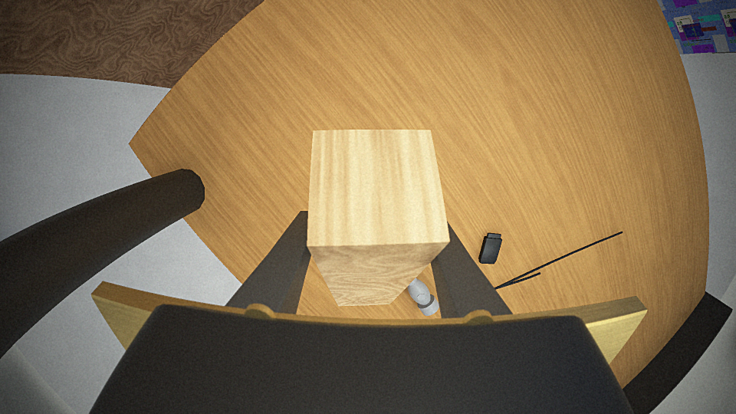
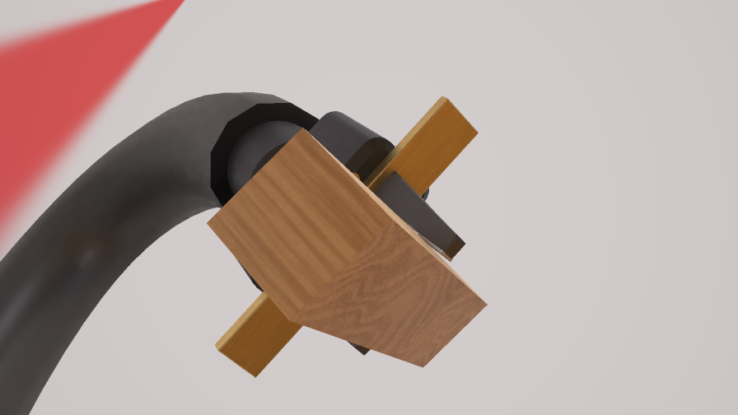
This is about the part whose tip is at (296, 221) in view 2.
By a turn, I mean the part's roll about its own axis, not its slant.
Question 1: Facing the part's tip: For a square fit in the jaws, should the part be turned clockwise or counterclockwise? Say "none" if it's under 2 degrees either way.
counterclockwise

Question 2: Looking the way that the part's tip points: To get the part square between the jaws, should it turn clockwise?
yes

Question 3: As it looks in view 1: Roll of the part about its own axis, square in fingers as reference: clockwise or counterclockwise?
counterclockwise
